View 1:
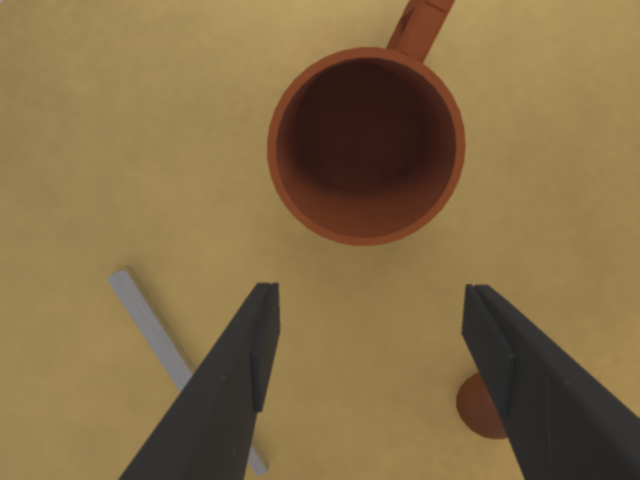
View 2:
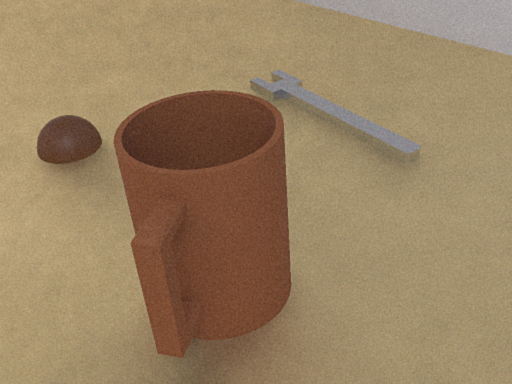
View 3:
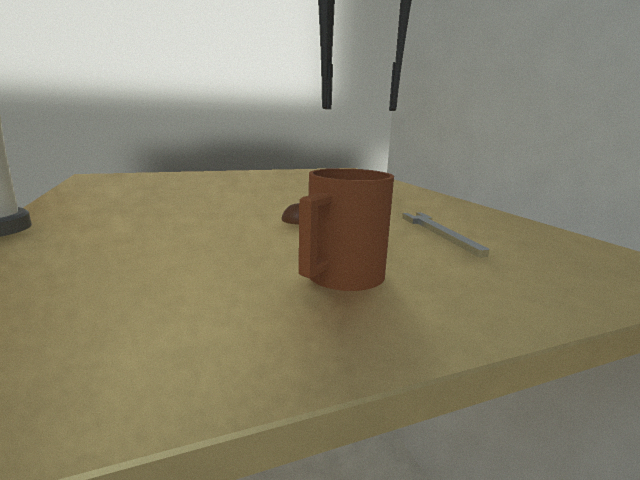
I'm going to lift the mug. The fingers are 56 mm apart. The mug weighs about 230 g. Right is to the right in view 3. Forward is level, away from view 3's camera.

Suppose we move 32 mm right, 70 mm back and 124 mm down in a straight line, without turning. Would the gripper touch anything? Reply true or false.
true
